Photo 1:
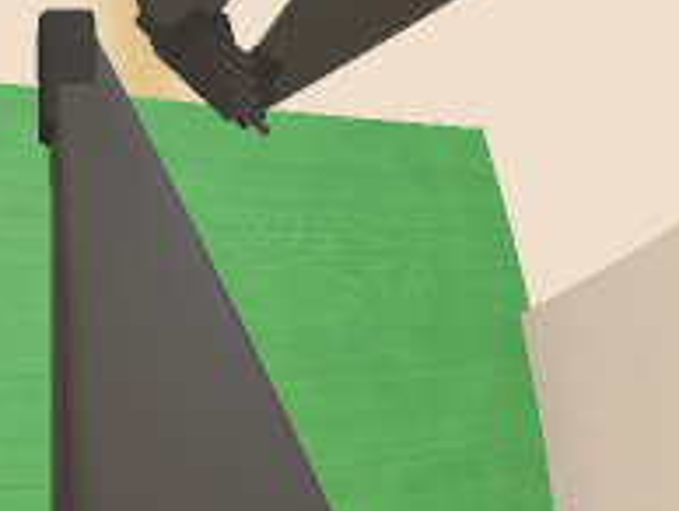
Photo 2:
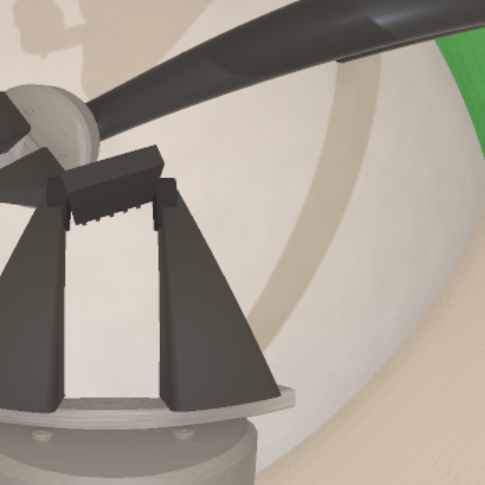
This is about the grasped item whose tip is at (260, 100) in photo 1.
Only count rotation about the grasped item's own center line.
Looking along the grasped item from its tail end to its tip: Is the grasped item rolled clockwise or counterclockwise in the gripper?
counterclockwise
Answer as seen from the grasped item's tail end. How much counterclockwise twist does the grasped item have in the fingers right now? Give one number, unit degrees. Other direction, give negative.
18
